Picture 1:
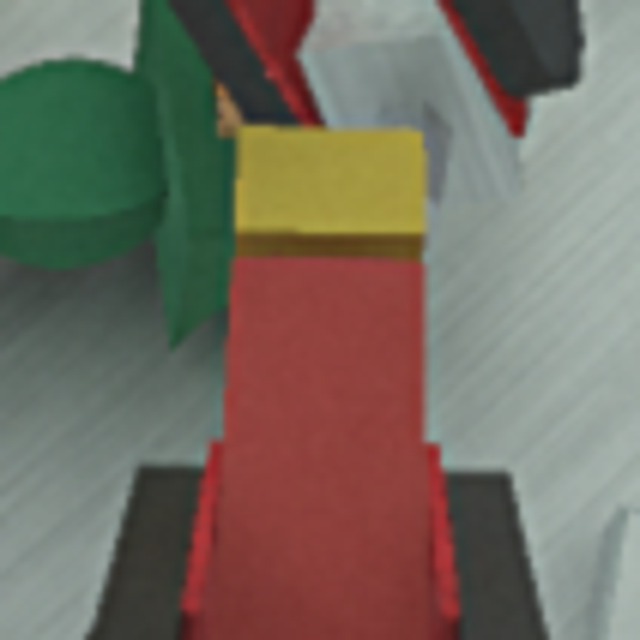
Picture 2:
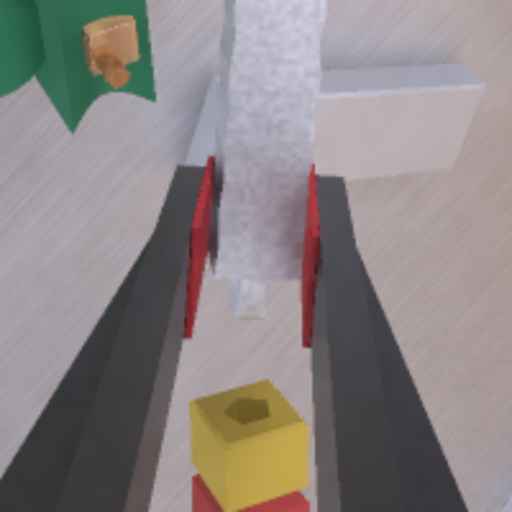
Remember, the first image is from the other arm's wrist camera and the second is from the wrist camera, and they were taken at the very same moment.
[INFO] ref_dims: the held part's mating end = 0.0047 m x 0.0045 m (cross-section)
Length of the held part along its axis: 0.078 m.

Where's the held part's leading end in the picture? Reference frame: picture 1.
(398, 205)
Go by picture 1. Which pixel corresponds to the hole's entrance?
(330, 186)
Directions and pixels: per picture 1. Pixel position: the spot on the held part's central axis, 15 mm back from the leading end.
(427, 35)
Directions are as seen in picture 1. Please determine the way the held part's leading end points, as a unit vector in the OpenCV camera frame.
[-0.12, 0.59, -0.80]
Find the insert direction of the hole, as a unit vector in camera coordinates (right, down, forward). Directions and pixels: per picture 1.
[0.00, 0.63, -0.77]
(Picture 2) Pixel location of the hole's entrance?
(248, 410)
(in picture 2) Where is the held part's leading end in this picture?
(248, 312)
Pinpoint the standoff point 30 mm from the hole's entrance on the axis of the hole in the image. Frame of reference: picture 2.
(244, 151)
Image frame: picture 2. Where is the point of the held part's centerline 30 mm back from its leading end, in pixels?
(267, 60)
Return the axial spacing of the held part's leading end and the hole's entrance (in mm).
6.4 mm
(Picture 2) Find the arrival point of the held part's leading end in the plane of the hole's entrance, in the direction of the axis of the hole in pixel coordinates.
(248, 363)
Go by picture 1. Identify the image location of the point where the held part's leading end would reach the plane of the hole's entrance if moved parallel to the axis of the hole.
(398, 290)
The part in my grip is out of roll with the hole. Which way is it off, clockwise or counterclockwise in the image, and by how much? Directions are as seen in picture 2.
Clockwise, by 18°.
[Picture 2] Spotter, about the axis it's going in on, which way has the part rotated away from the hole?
Clockwise
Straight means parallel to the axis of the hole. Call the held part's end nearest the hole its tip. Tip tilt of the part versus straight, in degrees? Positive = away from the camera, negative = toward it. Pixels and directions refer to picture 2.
-5°
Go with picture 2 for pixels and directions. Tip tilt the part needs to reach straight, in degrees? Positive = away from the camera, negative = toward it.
+5°
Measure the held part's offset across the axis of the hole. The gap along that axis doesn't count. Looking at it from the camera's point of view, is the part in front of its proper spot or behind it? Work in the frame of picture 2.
behind
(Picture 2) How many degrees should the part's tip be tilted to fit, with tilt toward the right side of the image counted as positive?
5°
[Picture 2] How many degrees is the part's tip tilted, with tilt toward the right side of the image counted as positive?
-5°
